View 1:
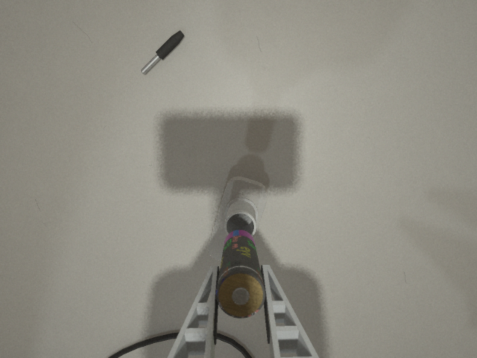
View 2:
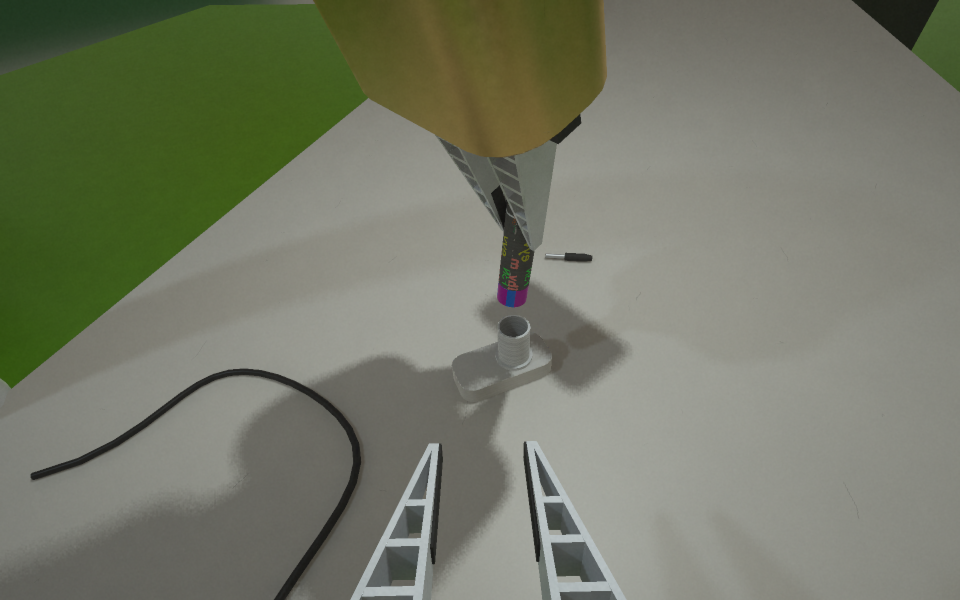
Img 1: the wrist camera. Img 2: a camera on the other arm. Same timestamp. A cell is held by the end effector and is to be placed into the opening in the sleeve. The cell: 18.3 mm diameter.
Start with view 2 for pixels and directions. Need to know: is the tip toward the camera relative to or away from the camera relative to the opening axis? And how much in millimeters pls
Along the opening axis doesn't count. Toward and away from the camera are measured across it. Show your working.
View 2: tip at [511, 297], opening at [513, 326]
View 1: tip at [239, 244], opening at [240, 226]
Let g be the gap along the axis, d the offset away from view 2's camera, and s the offset to the right in view 2
s ≈ -1.1 mm
In view 2 it looks 17.4 mm out along the axis: 0.69 g + 0.73 d = 17.4
In view 1 it looks 10.6 mm out along the axis: 0.34 g - 0.57 d - 0.75 s = 10.6
Solving: g = 26.6 mm, d = -1.3 mm
So: Toward, 1.3 mm
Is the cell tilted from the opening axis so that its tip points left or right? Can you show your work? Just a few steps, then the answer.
Tip at [511, 297]
30 mm back along its center line: [517, 257]
If it were straight, that would be at [511, 259]
The difference has a component of 6.0 px right
At about 1.76 px/mm, that's 6.0 / 1.76 = 3.4 mm
Its rear end leans asin(3.4 / 30) = 7° that way, so its tip points left
So: Left
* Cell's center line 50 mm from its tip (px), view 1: [240, 278]
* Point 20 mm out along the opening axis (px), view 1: [239, 237]
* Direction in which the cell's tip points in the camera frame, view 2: [-0.05, 0.74, 0.67]
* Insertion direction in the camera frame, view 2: [0.06, 0.71, 0.70]
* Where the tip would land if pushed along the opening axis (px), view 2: [512, 327]
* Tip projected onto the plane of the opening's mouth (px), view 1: [240, 229]
